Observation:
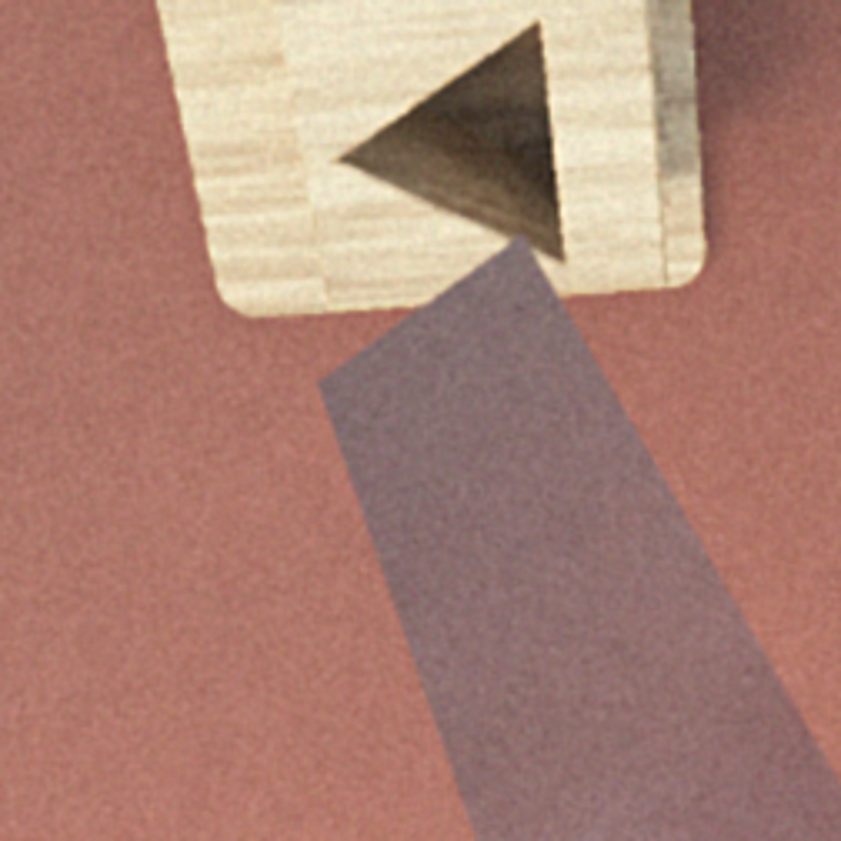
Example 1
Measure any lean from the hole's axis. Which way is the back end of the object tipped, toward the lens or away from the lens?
Away from the lens
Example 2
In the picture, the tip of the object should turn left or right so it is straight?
right
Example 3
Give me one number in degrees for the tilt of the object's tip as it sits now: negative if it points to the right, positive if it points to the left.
+11.8°
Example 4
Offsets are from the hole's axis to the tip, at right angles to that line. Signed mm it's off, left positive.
1.5 mm
